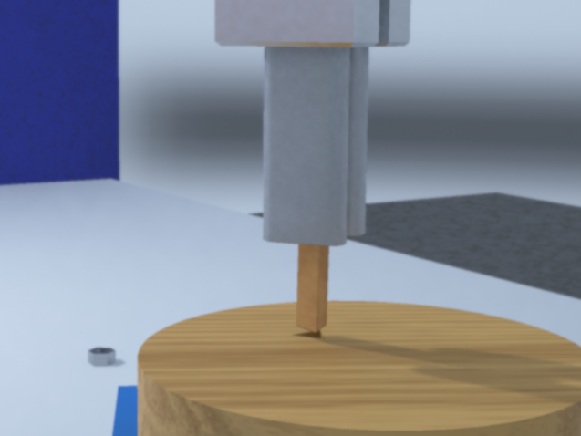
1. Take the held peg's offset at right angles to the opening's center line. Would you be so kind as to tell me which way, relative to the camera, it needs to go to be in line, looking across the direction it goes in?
Away from the camera
